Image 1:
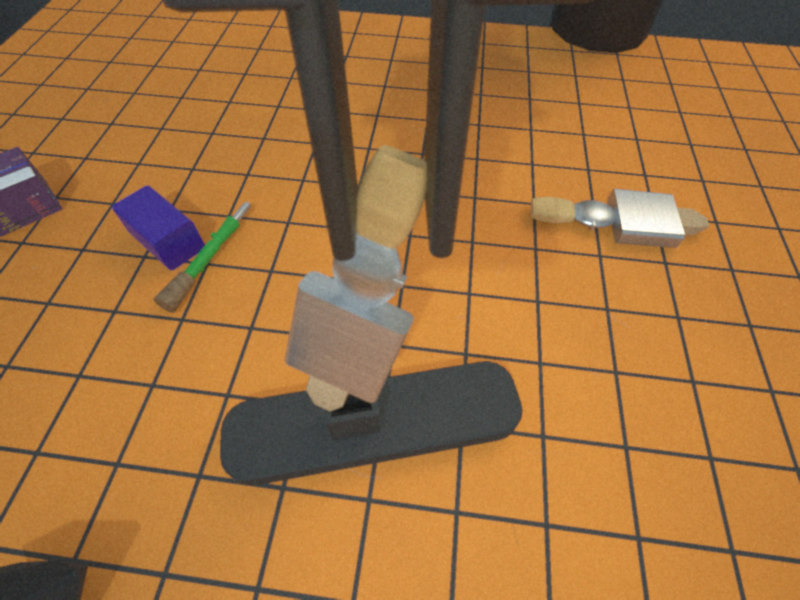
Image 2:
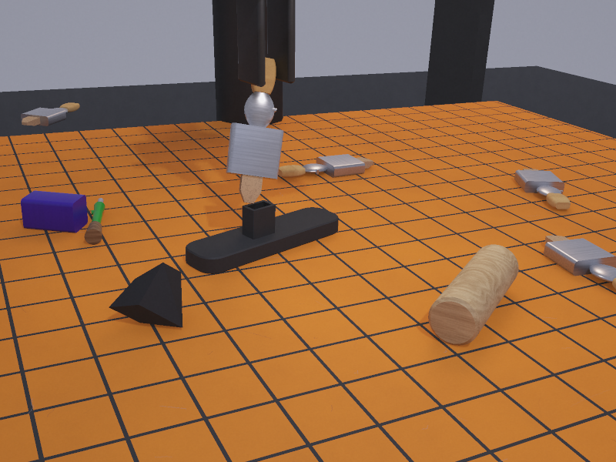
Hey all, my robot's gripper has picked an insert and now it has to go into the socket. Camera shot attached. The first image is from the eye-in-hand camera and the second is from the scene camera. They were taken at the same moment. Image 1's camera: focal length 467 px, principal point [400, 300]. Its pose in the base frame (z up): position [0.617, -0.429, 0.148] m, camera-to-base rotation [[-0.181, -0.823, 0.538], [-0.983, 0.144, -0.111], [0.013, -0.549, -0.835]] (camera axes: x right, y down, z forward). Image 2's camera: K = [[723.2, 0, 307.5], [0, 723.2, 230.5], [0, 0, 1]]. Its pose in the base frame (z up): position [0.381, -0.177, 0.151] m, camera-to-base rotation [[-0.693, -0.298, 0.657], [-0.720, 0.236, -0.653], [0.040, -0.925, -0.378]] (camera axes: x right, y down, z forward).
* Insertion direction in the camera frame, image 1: [-0.01, 0.55, 0.84]
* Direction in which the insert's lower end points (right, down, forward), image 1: [-0.29, 0.74, 0.61]
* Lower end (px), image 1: [323, 404]
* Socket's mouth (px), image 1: [350, 403]
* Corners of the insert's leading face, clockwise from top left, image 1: [318, 398], [333, 405], [329, 411], [314, 404]
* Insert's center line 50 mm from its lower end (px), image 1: [364, 277]
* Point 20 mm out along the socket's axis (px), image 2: [259, 171]
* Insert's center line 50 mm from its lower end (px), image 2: [259, 113]
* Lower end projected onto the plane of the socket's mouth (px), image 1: [325, 408]

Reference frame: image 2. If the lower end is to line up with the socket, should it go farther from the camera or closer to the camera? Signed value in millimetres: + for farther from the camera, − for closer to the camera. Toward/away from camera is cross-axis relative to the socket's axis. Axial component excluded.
5.4

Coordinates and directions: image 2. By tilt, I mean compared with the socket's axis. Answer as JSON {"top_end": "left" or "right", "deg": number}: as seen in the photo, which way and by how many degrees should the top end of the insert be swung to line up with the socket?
{"top_end": "left", "deg": 5.9}

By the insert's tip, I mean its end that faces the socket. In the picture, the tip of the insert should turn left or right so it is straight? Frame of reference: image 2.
right
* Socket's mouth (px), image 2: [259, 205]

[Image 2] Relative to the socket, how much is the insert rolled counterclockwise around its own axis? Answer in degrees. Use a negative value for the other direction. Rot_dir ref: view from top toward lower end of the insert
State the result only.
-30.3

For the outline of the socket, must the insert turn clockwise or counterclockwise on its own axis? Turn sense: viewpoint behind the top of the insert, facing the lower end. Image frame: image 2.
Counterclockwise
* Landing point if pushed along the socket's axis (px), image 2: [248, 208]
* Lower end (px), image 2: [248, 203]

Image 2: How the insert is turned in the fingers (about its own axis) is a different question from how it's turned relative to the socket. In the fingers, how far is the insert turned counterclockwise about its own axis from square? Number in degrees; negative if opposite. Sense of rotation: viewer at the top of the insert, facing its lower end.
-18.9

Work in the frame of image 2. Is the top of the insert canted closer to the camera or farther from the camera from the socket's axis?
Farther

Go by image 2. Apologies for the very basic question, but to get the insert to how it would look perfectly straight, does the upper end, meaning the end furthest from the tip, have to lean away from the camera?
No
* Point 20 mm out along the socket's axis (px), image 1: [345, 376]

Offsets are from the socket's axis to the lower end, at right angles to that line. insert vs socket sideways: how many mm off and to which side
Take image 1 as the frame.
7.8 mm, left

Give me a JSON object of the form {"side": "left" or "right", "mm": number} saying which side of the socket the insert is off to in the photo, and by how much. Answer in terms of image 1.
{"side": "left", "mm": 7.8}
